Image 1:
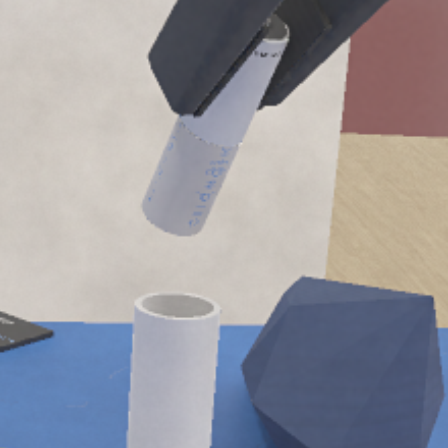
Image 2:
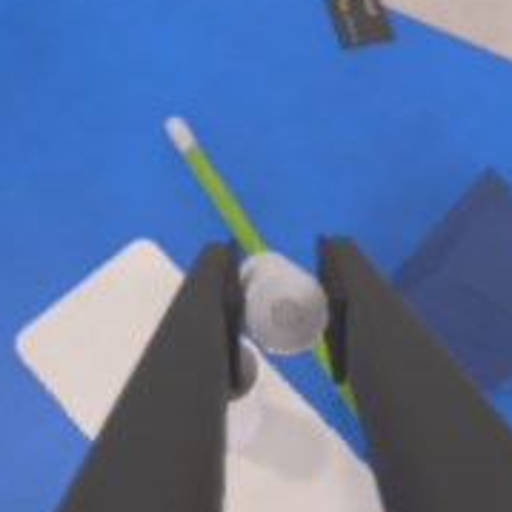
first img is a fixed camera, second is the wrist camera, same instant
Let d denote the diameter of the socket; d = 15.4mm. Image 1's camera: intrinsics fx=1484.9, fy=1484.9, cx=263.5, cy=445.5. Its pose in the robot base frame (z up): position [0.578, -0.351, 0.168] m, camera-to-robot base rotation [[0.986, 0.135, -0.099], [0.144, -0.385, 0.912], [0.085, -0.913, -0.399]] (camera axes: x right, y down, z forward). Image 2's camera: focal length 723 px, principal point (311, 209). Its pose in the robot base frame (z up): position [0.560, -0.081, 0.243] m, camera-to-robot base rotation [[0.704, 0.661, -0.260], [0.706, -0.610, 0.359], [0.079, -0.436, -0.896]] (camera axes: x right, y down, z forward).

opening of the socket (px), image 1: (177, 305)
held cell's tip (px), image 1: (171, 216)
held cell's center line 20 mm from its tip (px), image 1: (204, 142)
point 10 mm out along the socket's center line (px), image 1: (180, 259)
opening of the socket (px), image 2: (226, 370)
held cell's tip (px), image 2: (266, 282)
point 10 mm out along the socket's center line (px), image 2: (224, 359)
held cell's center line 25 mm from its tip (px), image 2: (274, 294)
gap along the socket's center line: 13.9 mm
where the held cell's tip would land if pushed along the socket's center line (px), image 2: (265, 302)
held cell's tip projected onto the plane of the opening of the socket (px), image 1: (168, 277)

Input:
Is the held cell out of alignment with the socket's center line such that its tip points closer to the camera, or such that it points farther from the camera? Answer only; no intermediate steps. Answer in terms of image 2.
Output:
farther

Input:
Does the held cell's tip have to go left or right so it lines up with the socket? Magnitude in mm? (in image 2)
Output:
9.8 mm left

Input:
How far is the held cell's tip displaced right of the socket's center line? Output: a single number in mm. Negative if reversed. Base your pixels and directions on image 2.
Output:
+9.8

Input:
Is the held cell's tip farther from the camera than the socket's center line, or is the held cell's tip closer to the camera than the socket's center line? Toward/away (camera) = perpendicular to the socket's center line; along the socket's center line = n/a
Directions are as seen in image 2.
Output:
farther

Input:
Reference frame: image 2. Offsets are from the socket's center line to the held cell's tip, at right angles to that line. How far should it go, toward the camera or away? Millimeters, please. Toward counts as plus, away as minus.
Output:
+16.9 mm

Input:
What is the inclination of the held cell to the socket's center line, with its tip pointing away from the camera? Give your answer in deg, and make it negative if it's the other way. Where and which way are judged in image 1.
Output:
+20

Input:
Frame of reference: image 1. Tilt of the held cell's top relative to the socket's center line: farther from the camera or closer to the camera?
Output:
closer
